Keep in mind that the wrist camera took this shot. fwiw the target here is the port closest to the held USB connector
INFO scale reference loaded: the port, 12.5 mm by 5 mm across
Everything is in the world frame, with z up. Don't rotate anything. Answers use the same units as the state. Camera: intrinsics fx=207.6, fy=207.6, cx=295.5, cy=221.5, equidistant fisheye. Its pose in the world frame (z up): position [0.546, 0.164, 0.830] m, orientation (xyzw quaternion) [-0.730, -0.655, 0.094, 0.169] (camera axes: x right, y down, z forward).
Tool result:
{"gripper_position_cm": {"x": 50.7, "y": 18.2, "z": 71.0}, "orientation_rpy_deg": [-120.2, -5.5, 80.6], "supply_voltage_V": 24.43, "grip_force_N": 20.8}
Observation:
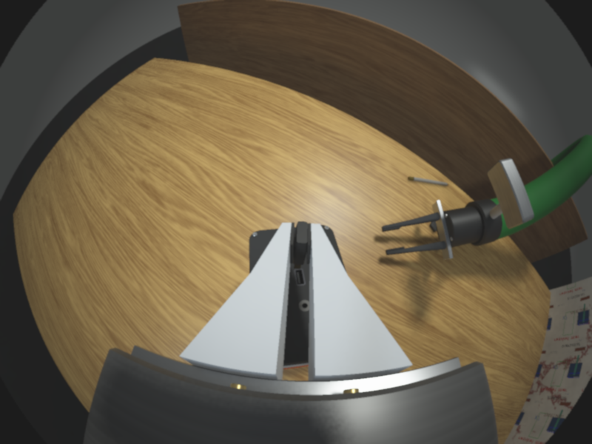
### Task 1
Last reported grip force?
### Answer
20.8 N
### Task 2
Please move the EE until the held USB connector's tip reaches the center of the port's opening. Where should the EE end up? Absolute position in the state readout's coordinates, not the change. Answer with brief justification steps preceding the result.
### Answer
Now at {"x": 50.7, "y": 18.2, "z": 71.0}
Move by {"x": 1.0, "y": 0.2, "z": -1.6}
x: 50.7 + 1.0 = 51.7
y: 18.2 + 0.2 = 18.4
z: 71.0 - 1.6 = 69.4
Answer: {"x": 51.7, "y": 18.4, "z": 69.4}
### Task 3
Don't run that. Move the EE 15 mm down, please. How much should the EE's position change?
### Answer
{"x": 0.0, "y": 0.0, "z": -1.5}
